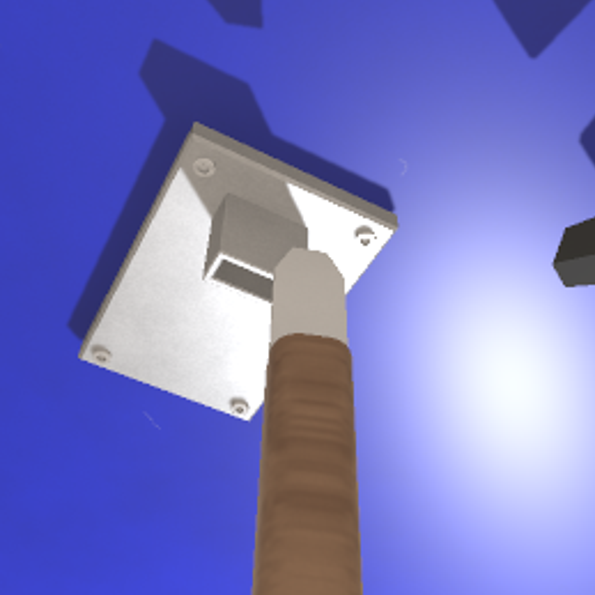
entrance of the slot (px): (255, 284)
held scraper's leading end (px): (309, 251)
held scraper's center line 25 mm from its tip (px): (308, 336)
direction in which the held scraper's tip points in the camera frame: [0.06, -0.66, 0.75]
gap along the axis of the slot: 1 mm
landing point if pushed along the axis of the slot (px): (309, 248)

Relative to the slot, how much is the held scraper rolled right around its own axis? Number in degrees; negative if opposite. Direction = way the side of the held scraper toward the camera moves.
-19

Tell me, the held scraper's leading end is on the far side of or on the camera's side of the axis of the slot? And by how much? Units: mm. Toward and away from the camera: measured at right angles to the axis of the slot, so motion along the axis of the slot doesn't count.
10 mm to the camera's side

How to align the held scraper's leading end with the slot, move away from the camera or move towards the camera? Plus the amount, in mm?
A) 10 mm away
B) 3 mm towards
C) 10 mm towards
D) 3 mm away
A

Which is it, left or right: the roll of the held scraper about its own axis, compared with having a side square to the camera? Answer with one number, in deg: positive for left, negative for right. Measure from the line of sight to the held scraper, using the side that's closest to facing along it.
-10
